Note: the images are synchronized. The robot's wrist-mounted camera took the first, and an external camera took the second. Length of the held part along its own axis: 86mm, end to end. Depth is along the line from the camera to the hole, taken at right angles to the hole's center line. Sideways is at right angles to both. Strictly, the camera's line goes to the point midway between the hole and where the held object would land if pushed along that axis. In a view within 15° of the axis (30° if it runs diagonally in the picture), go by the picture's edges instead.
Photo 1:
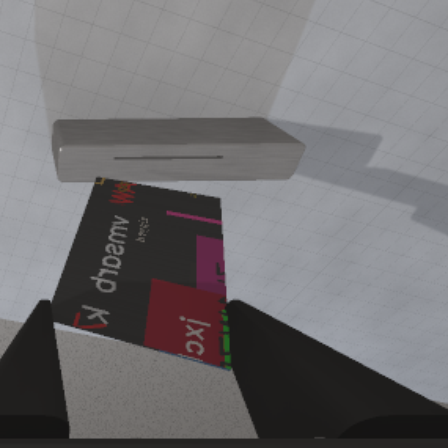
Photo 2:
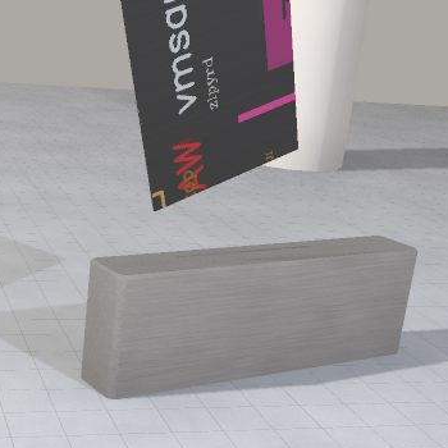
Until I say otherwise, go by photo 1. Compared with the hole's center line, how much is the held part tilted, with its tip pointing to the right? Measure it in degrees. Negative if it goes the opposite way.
19.0
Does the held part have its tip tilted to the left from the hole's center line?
no
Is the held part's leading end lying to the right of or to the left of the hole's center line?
left
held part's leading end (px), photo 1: [155, 187]
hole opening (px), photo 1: [168, 157]
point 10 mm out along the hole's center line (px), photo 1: [175, 166]
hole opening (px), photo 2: [244, 251]
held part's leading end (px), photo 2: [227, 179]
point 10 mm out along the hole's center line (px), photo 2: [248, 221]
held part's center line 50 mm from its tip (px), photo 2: [211, 19]
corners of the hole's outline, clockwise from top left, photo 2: [176, 256], [304, 245], [307, 246], [178, 257]
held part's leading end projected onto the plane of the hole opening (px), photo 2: [217, 256]
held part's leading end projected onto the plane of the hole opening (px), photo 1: [141, 163]
